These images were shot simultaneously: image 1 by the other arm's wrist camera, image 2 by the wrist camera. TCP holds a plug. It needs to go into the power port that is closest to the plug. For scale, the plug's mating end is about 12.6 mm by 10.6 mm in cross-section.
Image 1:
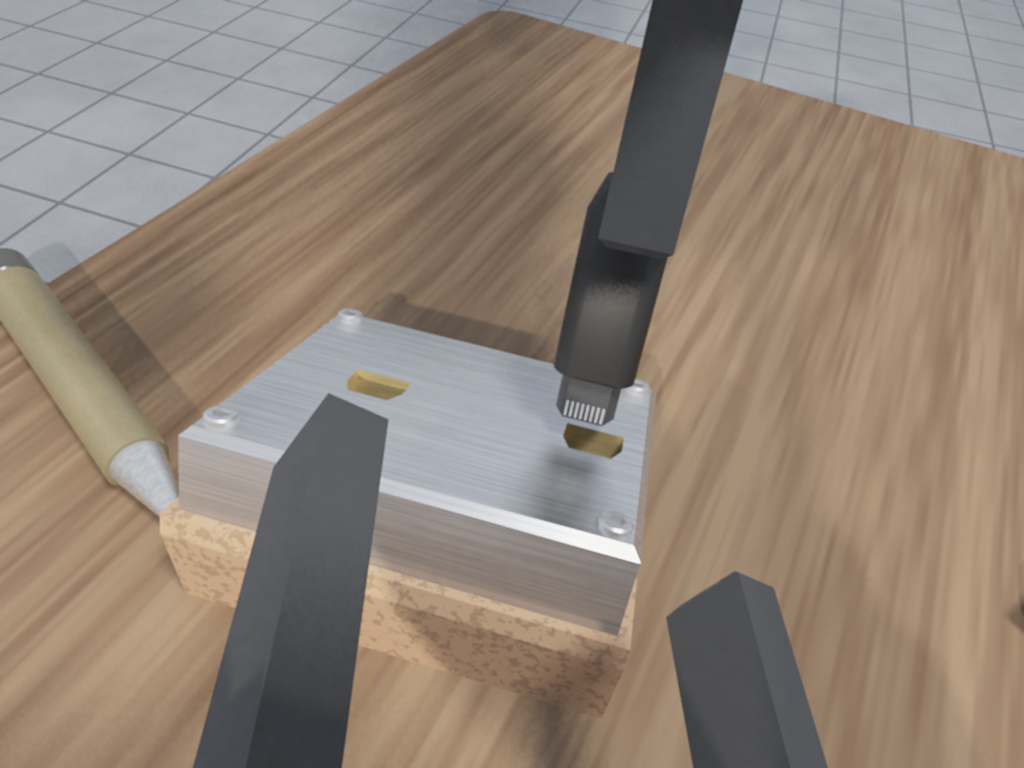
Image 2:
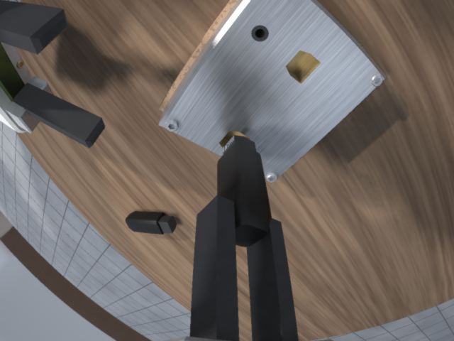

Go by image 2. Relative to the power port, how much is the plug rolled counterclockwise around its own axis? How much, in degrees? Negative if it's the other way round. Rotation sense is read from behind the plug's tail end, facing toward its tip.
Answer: 0

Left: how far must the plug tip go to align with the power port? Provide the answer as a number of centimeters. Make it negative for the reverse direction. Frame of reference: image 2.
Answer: +0.20

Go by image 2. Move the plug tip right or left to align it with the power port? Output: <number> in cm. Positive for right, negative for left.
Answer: -0.20

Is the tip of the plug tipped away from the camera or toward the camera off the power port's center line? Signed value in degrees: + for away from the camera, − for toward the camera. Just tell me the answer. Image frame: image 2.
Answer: 0

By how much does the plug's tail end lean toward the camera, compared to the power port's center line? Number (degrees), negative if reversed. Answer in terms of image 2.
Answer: 0

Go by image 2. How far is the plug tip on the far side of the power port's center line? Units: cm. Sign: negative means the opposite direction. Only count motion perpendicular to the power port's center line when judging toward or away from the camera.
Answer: -0.26

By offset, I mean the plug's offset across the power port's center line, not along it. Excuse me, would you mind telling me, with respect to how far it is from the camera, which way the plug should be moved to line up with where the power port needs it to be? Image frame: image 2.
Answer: Farther from the camera

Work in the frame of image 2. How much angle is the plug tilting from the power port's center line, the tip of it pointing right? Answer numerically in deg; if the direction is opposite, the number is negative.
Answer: -1
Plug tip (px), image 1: (584, 411)
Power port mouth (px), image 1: (592, 441)
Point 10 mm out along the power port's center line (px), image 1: (603, 401)
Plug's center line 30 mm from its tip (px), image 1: (617, 277)
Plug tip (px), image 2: (237, 146)
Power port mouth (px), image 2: (233, 142)
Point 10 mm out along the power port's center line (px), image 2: (234, 154)
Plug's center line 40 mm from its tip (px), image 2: (243, 215)
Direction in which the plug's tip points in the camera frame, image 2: [-0.03, -0.69, 0.72]
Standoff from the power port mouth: 0.67 cm
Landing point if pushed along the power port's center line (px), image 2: (237, 137)
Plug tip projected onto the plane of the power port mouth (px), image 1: (578, 437)
